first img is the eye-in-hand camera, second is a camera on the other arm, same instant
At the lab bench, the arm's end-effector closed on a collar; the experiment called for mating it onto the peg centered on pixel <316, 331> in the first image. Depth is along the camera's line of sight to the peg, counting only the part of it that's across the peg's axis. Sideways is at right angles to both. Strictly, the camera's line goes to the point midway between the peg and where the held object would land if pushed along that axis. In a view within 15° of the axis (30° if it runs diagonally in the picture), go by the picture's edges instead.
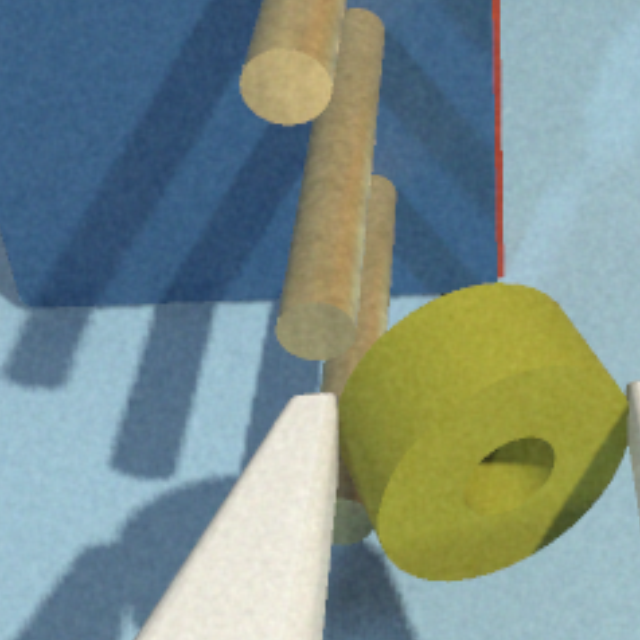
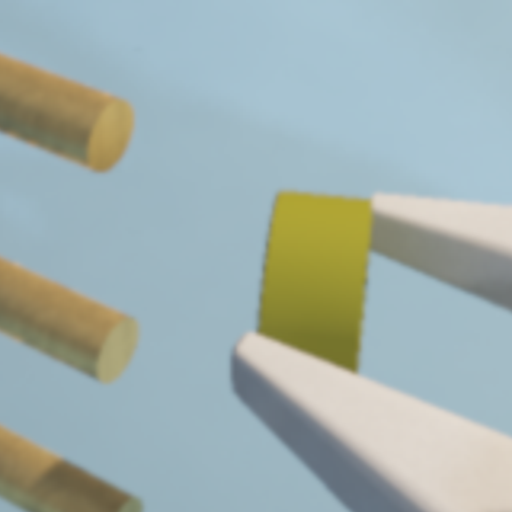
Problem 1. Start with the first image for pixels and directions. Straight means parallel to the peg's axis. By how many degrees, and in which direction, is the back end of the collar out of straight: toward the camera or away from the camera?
3°, toward the camera
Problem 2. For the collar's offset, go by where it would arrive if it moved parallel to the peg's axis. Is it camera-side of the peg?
Yes.
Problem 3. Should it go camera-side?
No.
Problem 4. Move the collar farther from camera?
Yes
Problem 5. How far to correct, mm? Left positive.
13.6 mm
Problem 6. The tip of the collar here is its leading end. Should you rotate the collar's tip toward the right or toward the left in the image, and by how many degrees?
Toward the right, 23°
